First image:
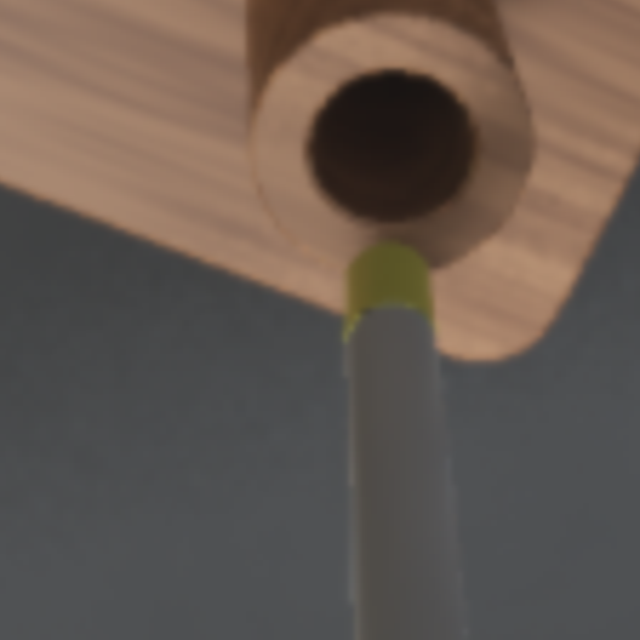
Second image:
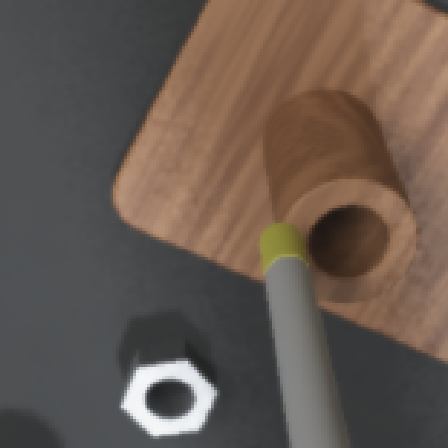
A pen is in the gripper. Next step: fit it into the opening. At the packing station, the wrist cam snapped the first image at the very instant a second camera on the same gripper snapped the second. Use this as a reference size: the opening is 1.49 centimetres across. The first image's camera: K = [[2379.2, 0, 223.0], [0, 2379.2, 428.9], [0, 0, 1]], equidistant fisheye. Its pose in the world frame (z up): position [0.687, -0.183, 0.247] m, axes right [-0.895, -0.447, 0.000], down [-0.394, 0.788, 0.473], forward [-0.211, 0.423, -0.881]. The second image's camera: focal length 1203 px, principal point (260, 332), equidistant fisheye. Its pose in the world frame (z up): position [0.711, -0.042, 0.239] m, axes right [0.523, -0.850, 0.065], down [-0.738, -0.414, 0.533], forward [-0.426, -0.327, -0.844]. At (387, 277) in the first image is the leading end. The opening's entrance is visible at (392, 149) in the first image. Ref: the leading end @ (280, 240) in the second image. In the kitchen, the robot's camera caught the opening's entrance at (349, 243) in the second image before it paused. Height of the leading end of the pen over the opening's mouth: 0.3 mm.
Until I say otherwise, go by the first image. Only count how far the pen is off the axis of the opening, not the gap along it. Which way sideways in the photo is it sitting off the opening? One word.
left

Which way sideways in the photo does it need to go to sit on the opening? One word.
right

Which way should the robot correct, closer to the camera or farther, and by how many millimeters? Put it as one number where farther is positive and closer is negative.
-12 mm

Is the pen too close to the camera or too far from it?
Too far
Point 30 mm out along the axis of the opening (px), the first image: (417, 290)
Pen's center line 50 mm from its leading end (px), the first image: (406, 562)
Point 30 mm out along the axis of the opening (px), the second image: (373, 332)
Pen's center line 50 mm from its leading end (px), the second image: (310, 392)
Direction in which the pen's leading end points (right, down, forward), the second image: [-0.07, -0.50, 0.86]
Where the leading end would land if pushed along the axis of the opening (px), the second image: (280, 239)
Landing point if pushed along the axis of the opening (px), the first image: (387, 276)
